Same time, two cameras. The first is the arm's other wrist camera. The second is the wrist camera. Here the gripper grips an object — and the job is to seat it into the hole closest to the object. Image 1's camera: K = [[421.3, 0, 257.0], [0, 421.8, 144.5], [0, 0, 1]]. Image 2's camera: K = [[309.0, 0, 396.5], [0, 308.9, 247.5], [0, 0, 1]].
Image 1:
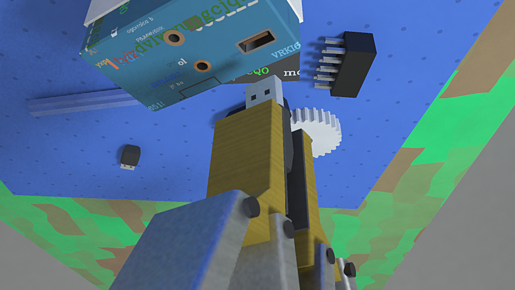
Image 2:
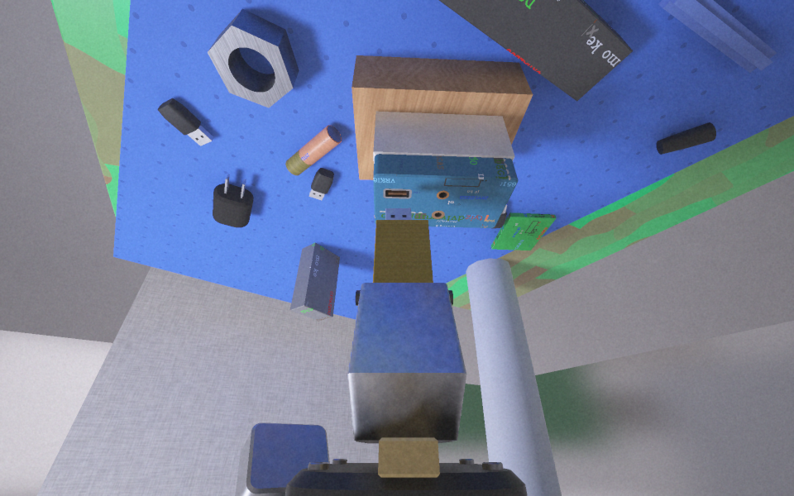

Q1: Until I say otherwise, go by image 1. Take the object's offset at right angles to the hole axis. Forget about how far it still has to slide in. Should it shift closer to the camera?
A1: Yes
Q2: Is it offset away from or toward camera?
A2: Away
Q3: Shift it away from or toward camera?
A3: Toward
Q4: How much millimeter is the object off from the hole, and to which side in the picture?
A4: 2 mm to the right
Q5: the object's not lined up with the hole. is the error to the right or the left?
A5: to the right
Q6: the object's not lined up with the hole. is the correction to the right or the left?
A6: to the left
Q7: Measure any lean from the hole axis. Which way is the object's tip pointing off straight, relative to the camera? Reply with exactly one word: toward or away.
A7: toward
